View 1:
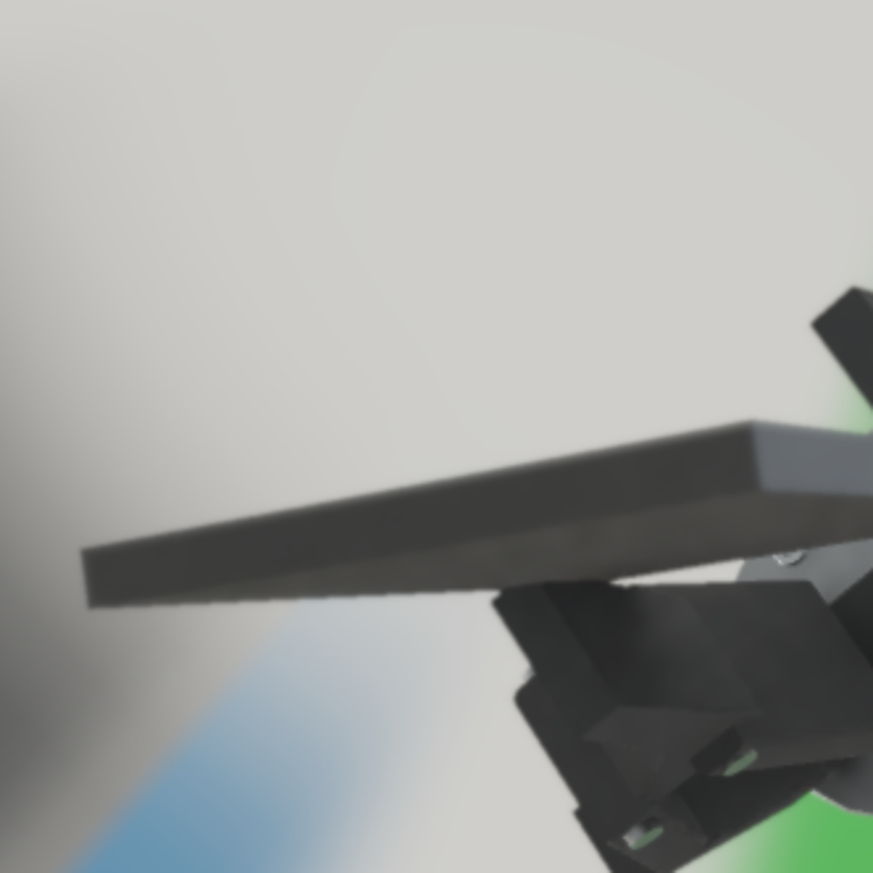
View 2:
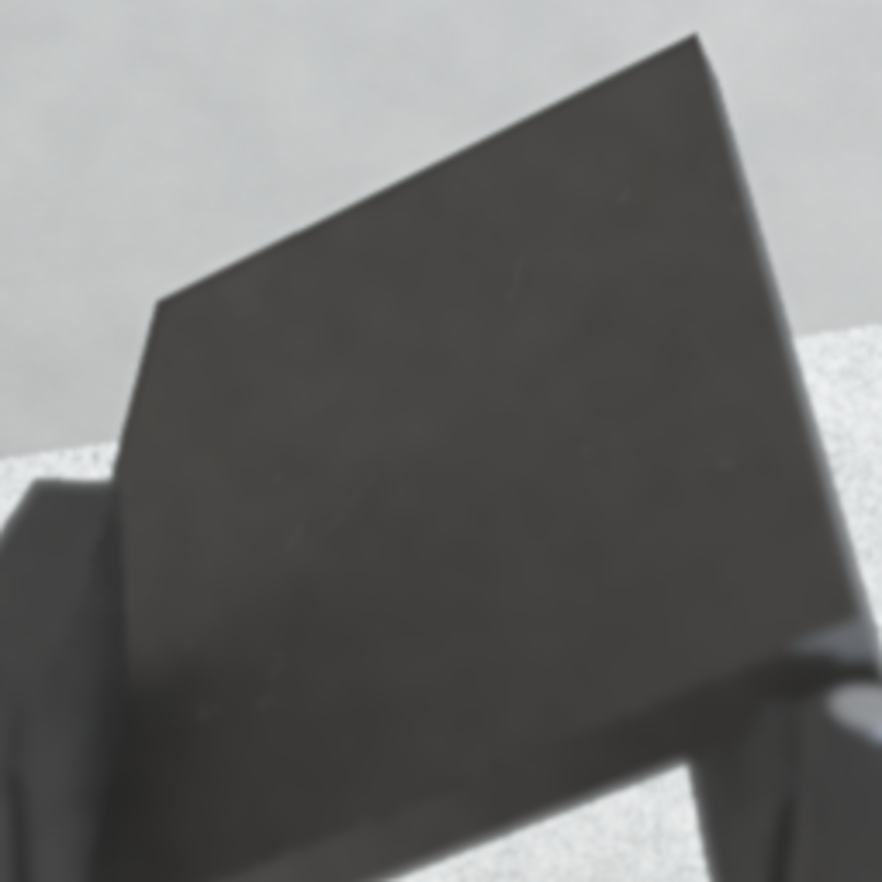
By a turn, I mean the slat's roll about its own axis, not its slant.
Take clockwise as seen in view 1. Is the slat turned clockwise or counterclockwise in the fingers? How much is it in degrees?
29° clockwise
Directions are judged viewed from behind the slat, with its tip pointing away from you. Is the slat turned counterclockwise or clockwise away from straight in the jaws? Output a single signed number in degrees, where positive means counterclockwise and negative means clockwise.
+29
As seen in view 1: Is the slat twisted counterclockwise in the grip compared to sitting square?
No
